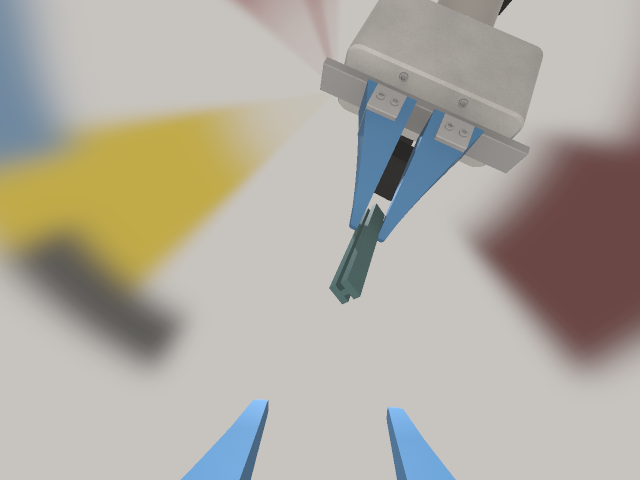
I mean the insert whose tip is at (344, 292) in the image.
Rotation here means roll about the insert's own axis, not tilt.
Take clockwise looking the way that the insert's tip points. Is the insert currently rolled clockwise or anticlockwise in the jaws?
Anticlockwise
